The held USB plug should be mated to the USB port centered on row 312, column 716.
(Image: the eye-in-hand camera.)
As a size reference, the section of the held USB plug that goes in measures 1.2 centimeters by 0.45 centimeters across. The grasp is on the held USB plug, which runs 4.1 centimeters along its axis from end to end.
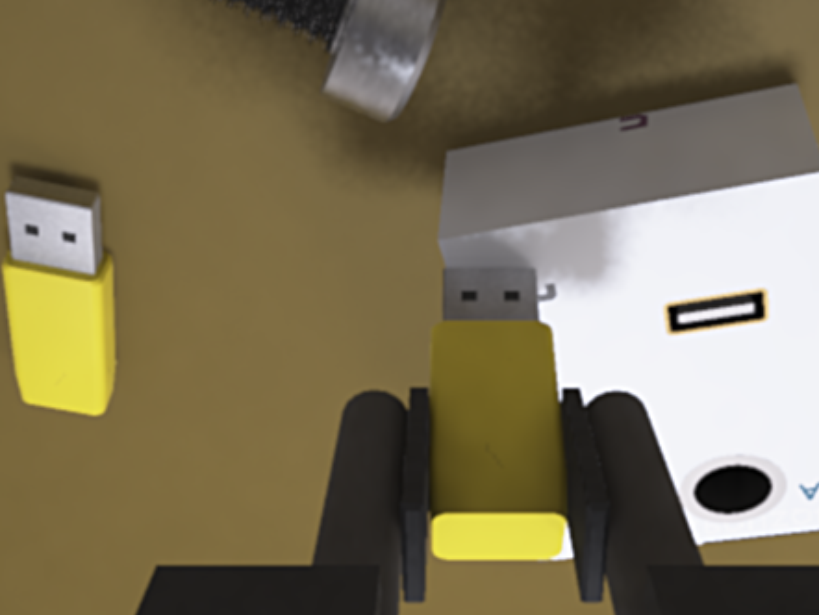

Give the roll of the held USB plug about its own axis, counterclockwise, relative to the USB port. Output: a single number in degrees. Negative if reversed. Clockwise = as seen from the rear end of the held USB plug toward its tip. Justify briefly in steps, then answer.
Across its tip, its midline runs from (442, 280) to (535, 280)
Matched to the USB port, that would run from (444, 289) to (534, 271)
So it's rolled about 14° clockwise
=> -14

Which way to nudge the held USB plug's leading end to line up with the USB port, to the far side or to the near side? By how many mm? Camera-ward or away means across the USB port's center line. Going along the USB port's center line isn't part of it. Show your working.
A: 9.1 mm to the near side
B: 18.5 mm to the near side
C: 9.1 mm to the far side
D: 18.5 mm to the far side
Tip at (488, 280), USB port at (716, 312)
Gap along the axis ≈ 0.5 mm
Pushed straight in, it lands at (489, 278)
Its miss has a component of 54.3 px to the near side
Scale that way ≈ 5.98 px/mm
Offset = 54.3 / 5.98 = 9.1 mm
=> C

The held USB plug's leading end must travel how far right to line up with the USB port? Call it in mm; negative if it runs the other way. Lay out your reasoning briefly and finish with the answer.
Tip at (488, 280), USB port at (716, 312)
Gap along the axis ≈ 0.5 mm
Pushed straight in, it lands at (489, 278)
Its miss has a component of 224.1 px left
Scale that way ≈ 7.74 px/mm
Offset = 224.1 / 7.74 = 29.0 mm
=> 29.0

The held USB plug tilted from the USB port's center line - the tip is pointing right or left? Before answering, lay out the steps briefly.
Tip at (488, 280)
30 mm back along its center line: (495, 455)
If it were straight, that would be at (481, 450)
The difference has a component of 13.1 px right
At about 9.0 px/mm, that's 13.1 / 9.0 = 1.5 mm
Its rear end leans asin(1.5 / 30) = 3° that way, so its tip points left
=> Left

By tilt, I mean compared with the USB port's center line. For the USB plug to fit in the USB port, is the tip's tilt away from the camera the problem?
No

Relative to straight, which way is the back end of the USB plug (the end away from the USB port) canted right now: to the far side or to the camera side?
Far side
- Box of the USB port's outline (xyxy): [666, 290, 765, 333]
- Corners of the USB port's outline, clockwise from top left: (666, 305), (764, 290), (765, 319), (670, 333)
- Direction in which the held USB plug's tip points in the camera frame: [0.00, -0.75, 0.66]
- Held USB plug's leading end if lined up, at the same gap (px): (716, 314)
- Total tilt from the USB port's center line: 3 degrees
